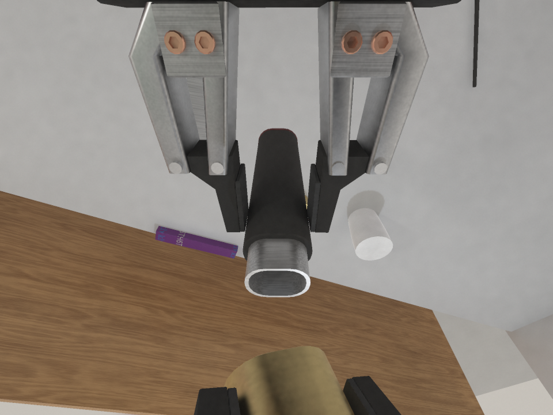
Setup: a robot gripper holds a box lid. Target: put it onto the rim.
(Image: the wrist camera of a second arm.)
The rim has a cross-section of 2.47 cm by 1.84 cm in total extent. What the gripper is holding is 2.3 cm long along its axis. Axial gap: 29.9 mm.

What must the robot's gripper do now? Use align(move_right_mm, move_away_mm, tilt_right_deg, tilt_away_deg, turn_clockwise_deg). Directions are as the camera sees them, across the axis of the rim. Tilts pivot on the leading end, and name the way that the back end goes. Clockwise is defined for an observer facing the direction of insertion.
align(0.0, -0.1, -17, 11, -11)

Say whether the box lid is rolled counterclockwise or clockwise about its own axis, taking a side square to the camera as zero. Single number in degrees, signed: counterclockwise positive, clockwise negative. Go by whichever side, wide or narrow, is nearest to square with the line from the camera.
-18
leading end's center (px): [277, 375]
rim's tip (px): [277, 283]
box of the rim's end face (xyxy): [244, 268, 310, 297]
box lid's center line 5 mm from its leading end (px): [282, 395]
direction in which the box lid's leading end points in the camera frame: [-0.29, -0.45, 0.85]
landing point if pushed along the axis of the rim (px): [277, 284]
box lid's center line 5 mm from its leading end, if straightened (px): [277, 397]
